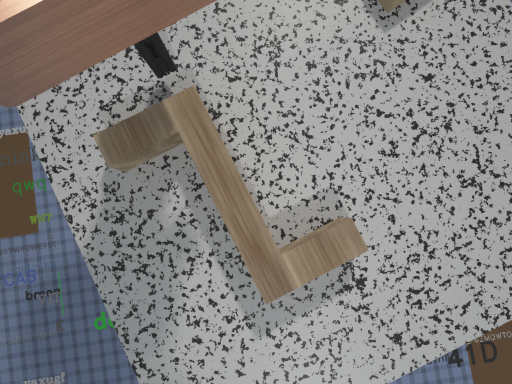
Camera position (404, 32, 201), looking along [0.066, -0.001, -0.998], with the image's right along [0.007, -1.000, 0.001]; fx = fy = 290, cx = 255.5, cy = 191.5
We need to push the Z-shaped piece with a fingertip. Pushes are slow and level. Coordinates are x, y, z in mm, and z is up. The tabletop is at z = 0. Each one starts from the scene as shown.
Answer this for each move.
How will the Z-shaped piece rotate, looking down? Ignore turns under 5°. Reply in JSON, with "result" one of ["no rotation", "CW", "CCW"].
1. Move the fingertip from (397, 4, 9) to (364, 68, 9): {"result": "CW"}
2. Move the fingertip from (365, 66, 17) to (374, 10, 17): {"result": "CCW"}
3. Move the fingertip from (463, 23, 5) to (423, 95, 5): {"result": "CCW"}
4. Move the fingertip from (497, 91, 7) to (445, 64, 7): {"result": "no rotation"}
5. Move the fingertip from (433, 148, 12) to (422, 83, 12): {"result": "no rotation"}
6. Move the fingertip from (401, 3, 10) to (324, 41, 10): {"result": "CW"}
